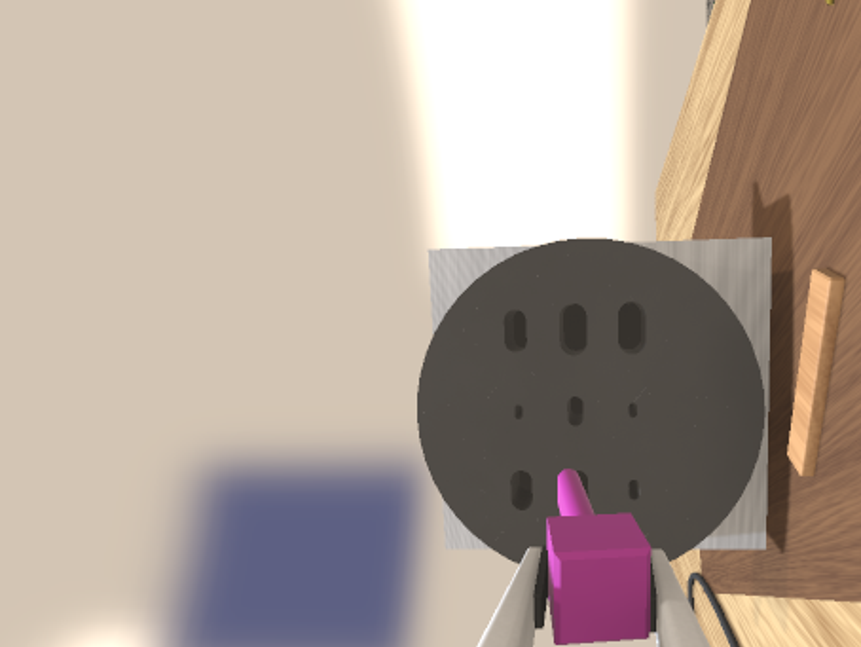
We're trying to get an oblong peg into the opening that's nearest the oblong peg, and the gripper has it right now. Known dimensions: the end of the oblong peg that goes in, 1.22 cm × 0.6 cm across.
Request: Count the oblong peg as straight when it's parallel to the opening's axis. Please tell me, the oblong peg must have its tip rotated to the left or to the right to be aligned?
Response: To the right.
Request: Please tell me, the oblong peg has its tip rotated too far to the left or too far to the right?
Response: Too far to the left.
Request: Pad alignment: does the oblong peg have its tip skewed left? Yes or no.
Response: yes
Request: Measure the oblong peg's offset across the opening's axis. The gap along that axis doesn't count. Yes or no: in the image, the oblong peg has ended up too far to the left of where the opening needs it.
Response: No
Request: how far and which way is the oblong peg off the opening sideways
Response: 1.6 mm right
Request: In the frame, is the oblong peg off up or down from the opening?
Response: down
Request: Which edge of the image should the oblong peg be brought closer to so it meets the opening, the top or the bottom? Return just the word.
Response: top
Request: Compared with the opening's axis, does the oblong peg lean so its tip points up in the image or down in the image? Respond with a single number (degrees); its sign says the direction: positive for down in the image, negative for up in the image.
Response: 0
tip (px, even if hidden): x=568, y=489
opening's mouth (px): x=575, y=411
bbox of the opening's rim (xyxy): [567, 396, 583, 425]
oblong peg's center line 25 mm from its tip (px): x=579, y=525
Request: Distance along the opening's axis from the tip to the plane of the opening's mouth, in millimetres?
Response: Hard to tell from nearly end-on: roughly 78 to 103 mm. A look from the side would help.
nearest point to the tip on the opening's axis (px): x=562, y=468
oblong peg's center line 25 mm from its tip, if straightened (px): x=562, y=525
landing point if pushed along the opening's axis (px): x=579, y=424
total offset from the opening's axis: 6.0 mm
